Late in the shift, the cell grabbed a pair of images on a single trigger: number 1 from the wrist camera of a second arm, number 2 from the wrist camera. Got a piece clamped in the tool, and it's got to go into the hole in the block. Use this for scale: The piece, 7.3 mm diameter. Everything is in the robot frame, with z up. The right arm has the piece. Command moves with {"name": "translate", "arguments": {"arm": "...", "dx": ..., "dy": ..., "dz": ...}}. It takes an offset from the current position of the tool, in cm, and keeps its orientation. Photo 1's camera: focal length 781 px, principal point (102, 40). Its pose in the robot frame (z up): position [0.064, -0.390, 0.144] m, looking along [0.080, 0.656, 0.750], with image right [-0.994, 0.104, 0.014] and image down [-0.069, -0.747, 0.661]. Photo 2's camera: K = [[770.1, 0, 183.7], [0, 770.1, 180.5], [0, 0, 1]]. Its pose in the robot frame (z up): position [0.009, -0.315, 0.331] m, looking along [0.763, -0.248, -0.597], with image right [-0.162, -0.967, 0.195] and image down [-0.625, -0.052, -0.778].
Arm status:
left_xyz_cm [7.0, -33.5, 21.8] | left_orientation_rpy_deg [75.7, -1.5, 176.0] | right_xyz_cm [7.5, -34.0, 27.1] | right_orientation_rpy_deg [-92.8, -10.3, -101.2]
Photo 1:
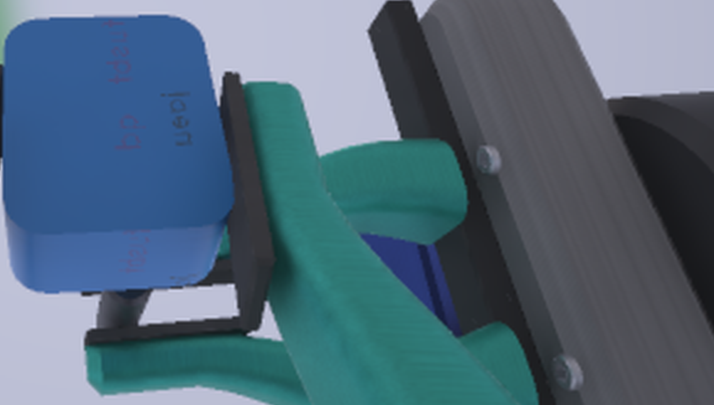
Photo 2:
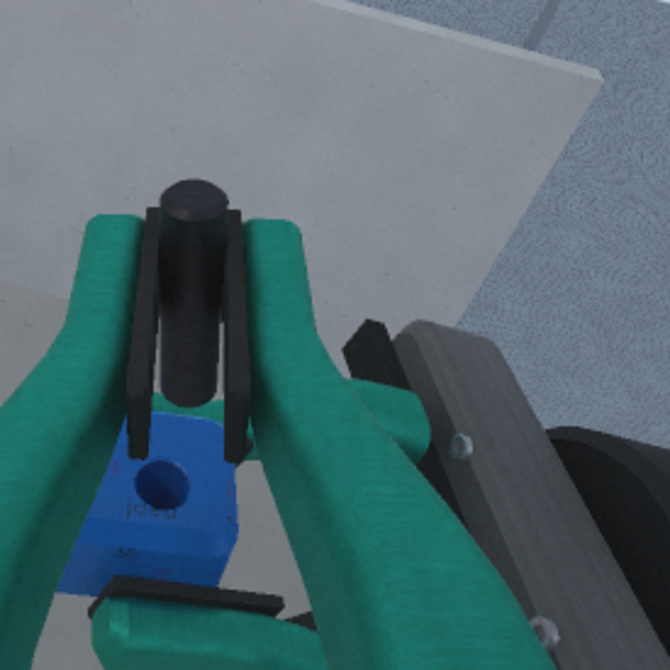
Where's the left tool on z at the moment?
21.8
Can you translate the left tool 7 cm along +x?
{"name": "translate", "arguments": {"arm": "left", "dx": 7.0, "dy": 0.0, "dz": 0.0}}
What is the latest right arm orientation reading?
[-92.8, -10.3, -101.2]
